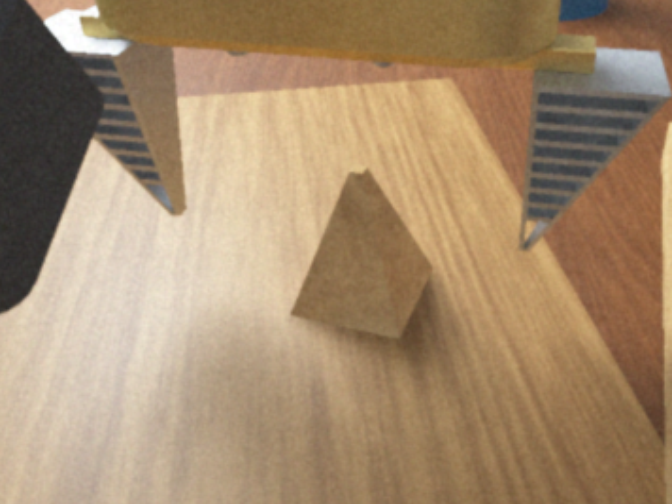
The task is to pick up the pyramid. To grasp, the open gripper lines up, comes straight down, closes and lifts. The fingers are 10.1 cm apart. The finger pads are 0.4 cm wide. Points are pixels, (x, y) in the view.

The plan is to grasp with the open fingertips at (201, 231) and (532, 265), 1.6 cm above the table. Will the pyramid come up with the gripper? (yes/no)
yes
